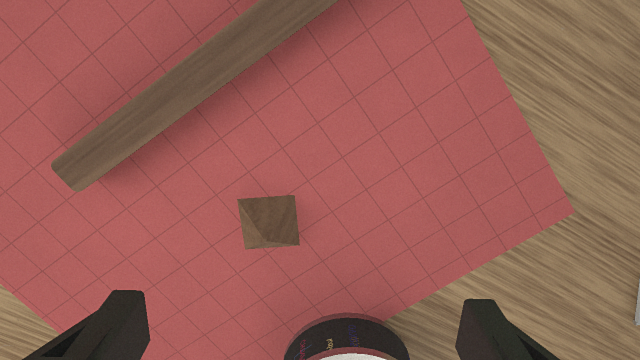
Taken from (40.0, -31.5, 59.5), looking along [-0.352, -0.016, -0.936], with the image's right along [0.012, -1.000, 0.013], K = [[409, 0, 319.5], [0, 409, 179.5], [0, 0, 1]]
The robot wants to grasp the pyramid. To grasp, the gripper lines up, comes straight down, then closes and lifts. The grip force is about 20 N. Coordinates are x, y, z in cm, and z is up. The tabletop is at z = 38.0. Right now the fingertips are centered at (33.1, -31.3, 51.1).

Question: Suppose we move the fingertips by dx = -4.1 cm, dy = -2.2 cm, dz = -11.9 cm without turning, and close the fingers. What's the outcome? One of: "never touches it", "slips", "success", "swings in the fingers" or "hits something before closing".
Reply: hits something before closing

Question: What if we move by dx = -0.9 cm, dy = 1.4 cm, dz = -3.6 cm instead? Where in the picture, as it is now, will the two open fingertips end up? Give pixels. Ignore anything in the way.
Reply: (149, 266) and (378, 272)

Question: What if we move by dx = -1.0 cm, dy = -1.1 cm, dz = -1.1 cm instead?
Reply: (205, 317) and (478, 323)

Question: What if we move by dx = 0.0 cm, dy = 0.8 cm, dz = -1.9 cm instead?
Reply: (144, 272) and (409, 279)

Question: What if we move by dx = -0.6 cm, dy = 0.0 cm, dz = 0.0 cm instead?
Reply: (151, 335) and (455, 341)

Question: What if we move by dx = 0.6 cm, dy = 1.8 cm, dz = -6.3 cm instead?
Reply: (161, 195) and (362, 202)

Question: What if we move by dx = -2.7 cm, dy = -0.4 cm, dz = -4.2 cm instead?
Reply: (211, 299) and (421, 304)
